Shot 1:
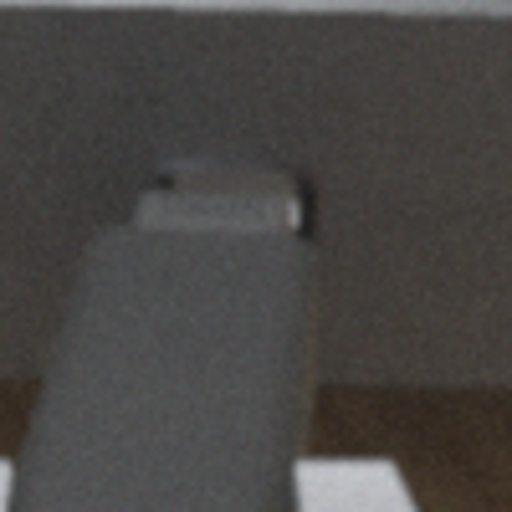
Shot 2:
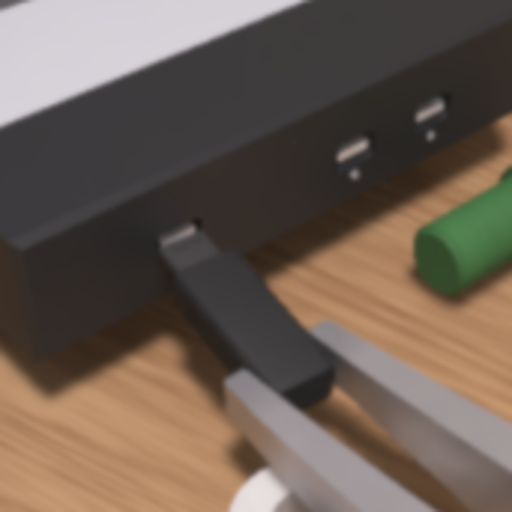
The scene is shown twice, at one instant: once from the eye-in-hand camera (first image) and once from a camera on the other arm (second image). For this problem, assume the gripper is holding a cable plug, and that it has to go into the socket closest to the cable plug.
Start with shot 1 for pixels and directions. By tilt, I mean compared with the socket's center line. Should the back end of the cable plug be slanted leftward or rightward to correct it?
It should be slanted rightward.
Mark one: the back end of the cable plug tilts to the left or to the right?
left
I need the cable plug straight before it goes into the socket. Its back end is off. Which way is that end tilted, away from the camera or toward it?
Away from the camera.
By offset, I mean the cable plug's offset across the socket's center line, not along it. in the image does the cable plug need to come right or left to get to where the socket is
right
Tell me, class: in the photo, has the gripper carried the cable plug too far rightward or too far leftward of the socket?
It has carried it too far leftward.
